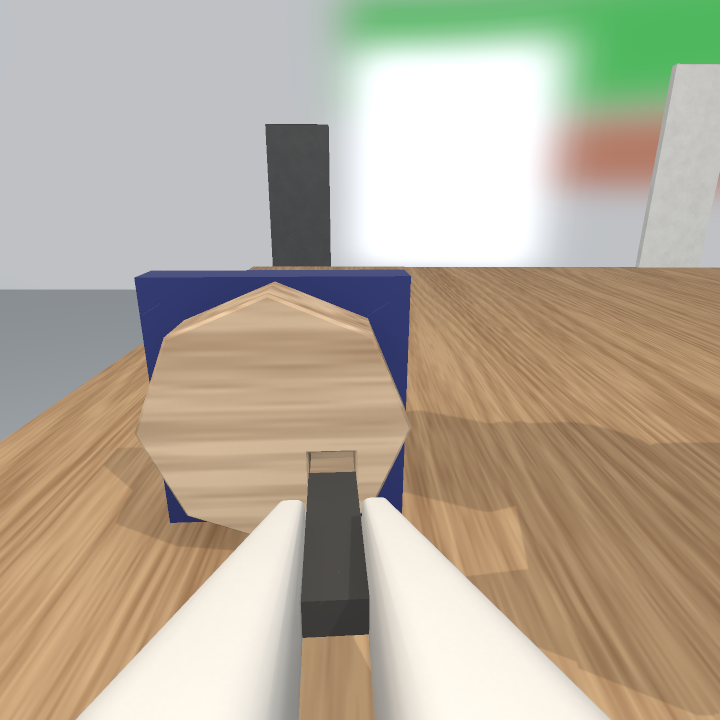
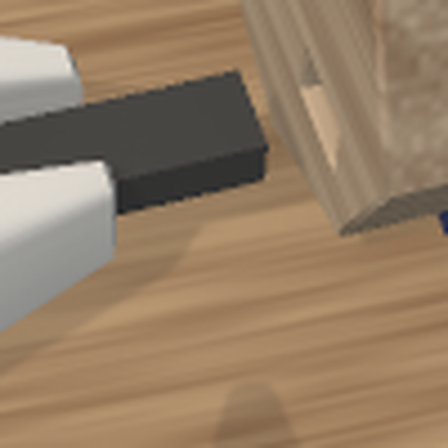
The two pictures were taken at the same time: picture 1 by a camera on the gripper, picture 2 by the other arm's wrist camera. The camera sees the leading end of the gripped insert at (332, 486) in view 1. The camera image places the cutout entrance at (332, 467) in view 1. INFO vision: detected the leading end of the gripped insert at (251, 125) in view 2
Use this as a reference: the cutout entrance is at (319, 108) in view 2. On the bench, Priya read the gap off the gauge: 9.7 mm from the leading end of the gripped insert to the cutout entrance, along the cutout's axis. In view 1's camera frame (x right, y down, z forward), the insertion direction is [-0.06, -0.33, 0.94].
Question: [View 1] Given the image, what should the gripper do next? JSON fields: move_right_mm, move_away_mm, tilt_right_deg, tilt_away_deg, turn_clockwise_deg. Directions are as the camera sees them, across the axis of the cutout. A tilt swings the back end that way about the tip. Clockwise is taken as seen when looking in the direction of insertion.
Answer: {"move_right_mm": 0.0, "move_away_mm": -0.2, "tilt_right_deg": 0, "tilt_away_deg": 0, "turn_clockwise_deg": 0}
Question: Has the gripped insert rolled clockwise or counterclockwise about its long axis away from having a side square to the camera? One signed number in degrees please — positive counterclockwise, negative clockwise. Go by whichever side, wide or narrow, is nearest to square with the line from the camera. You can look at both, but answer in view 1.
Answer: 0
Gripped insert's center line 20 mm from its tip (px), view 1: (333, 532)
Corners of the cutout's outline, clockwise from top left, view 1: (308, 453), (355, 452), (355, 480), (309, 482)
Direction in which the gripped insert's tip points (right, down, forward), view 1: [-0.06, -0.33, 0.94]
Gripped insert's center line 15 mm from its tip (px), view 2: (145, 150)
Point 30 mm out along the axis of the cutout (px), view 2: (107, 156)
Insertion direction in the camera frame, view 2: [0.95, -0.19, 0.23]
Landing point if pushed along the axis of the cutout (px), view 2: (319, 109)
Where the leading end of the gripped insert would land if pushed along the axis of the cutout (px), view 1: (332, 468)
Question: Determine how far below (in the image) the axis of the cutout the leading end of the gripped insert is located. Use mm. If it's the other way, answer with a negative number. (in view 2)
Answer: 0.1
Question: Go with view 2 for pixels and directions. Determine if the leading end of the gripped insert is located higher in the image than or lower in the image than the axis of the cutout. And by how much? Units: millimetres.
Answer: 0.1 mm lower
